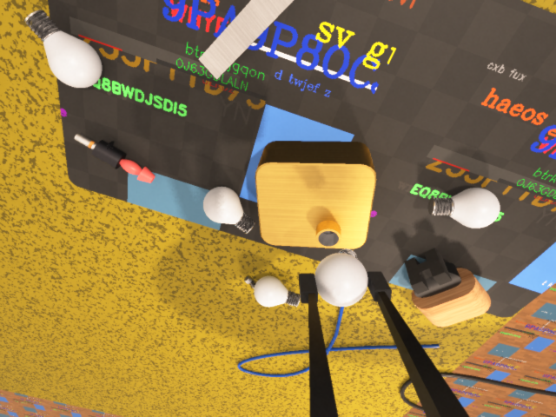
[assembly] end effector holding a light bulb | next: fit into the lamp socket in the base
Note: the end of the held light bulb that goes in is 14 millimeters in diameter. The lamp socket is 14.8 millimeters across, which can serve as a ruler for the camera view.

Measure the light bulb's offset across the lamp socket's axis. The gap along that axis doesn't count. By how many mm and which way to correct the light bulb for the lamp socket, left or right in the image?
12.2 mm left
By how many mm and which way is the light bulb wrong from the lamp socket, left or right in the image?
12.2 mm right
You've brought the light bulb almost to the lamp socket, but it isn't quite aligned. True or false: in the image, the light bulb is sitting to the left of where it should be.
False
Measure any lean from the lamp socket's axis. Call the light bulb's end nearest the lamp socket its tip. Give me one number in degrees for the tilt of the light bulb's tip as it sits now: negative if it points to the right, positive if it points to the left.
-9°
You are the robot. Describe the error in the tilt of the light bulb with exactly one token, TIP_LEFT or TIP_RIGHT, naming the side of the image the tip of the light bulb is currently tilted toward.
TIP_RIGHT
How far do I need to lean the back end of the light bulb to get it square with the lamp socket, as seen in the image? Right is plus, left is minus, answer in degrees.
9°
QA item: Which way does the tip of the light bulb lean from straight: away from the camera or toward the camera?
The tip leans 21° away from the camera.
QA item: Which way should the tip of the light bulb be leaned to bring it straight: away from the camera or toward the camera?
The tip should be leaned 21° toward the camera.
